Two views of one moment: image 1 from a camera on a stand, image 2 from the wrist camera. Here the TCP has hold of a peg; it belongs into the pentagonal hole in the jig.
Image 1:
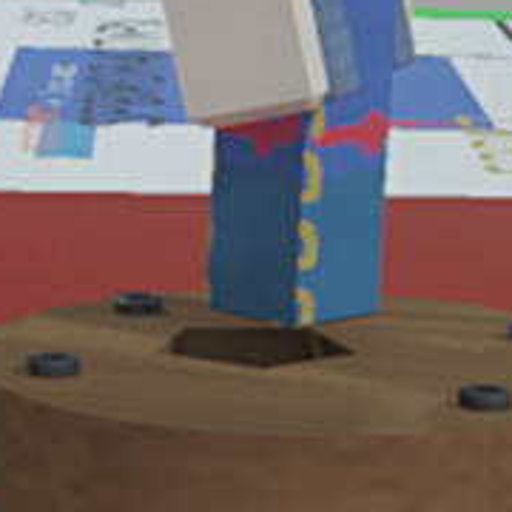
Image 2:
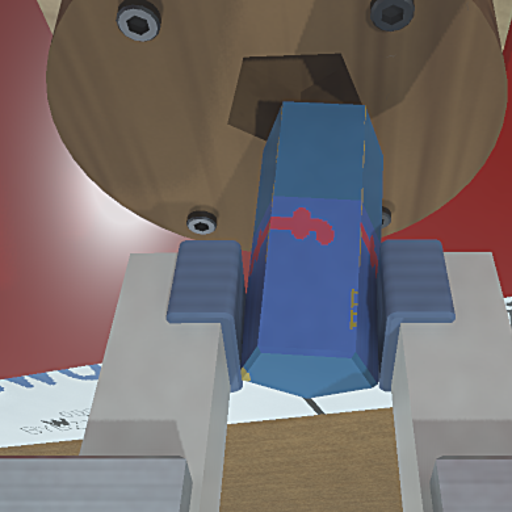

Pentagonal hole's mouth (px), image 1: (253, 345)
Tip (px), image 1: (290, 305)
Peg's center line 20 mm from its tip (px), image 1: (299, 137)
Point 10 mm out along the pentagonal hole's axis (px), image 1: (255, 260)
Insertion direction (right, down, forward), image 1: [-0.04, 0.98, 0.20]
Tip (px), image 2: (323, 137)
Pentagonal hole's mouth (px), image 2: (296, 104)
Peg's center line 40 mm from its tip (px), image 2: (307, 369)
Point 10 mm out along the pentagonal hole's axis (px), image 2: (295, 153)
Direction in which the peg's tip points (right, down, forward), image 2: [0.07, -0.90, 0.42]
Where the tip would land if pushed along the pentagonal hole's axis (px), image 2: (323, 118)
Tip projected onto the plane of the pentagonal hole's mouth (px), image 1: (289, 340)
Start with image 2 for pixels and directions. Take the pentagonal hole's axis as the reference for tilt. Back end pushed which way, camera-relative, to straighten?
Toward the camera.
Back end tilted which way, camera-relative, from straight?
Away from the camera.
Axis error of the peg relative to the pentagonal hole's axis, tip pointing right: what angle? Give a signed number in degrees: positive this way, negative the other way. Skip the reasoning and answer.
4
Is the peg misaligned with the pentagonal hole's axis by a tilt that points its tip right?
Yes
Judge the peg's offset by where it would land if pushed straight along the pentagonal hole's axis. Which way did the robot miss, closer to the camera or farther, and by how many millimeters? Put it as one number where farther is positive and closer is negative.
+3.0 mm
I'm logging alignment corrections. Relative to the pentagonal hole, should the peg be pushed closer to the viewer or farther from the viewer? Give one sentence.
It should be pushed closer to the viewer.
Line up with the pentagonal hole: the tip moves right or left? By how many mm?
Left, 4.4 mm
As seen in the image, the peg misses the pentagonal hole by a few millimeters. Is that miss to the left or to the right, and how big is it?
To the right, 4.4 mm
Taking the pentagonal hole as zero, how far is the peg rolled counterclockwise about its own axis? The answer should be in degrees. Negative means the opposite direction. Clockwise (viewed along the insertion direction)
-2
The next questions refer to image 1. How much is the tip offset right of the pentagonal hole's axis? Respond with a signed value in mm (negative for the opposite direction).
4.1
